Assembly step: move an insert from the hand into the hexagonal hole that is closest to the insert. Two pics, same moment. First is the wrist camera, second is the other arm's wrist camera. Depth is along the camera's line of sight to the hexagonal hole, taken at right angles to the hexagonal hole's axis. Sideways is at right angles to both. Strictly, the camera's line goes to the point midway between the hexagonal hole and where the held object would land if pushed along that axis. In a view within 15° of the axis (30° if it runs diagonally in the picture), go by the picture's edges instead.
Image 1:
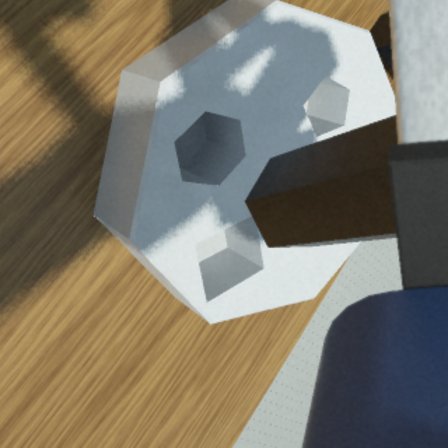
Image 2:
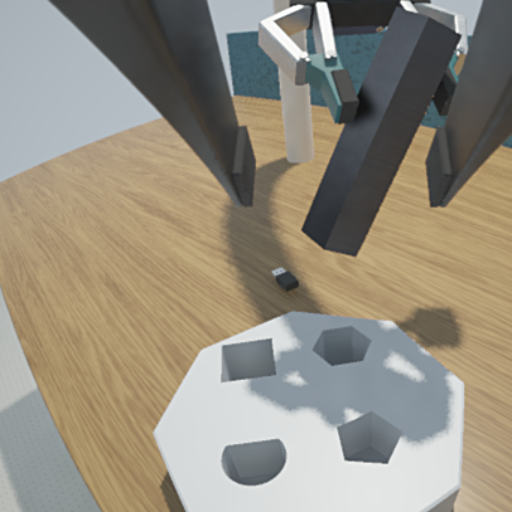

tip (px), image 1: x=292, y=202
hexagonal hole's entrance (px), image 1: x=212, y=149
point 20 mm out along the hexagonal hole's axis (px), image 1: x=234, y=158
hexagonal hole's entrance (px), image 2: x=342, y=345
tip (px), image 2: x=332, y=238
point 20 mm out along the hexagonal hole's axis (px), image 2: x=340, y=323
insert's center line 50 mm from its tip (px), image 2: x=365, y=163
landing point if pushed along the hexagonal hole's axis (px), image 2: x=337, y=334
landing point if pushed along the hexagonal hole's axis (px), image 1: x=192, y=158
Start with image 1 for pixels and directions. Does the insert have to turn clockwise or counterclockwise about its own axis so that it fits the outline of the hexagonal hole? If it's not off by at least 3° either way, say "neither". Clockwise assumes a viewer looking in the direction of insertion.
clockwise
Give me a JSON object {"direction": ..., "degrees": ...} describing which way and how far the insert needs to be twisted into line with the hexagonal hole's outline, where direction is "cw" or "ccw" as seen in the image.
{"direction": "cw", "degrees": 4}
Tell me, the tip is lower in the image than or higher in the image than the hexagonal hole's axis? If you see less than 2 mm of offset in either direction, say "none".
lower
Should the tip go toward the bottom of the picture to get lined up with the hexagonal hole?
no
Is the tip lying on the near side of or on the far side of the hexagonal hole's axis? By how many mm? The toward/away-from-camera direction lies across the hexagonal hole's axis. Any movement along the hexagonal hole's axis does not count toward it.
near side, 7.8 mm
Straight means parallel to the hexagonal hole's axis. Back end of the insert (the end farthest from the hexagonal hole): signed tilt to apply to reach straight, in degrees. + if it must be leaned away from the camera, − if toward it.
18°
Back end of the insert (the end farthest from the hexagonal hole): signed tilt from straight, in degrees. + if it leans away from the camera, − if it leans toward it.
-18°
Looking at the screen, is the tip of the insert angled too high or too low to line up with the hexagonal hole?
Too low
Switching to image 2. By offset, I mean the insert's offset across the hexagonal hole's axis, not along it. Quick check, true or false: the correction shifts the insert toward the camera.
True
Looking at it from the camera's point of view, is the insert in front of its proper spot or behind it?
behind
